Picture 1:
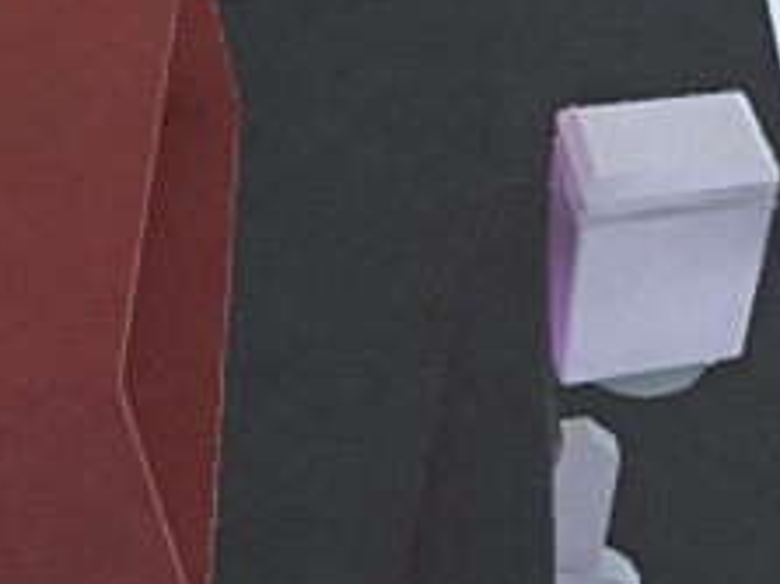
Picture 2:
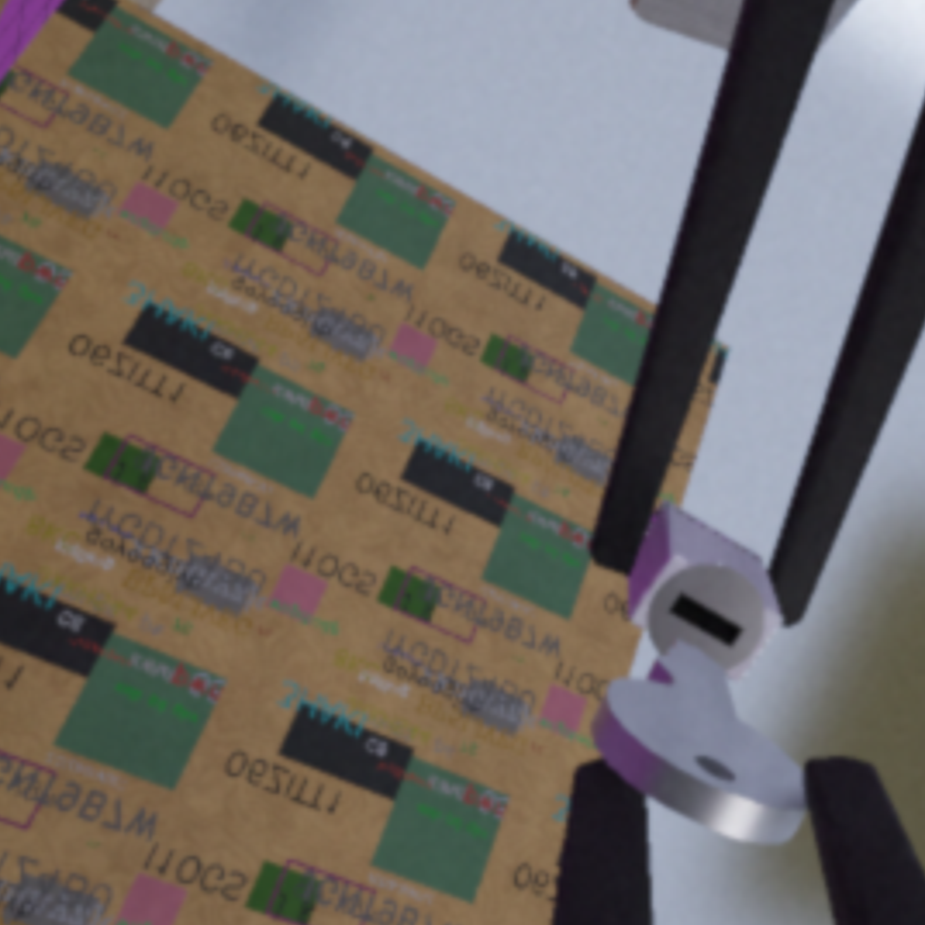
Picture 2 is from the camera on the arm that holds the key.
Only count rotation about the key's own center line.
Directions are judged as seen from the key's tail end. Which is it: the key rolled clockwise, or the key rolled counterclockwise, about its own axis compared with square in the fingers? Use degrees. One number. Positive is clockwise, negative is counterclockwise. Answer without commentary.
+25
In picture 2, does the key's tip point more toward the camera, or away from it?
Away
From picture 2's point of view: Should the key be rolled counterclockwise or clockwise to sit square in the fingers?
Counterclockwise
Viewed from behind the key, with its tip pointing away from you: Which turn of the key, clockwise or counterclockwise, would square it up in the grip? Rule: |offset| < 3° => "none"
Counterclockwise
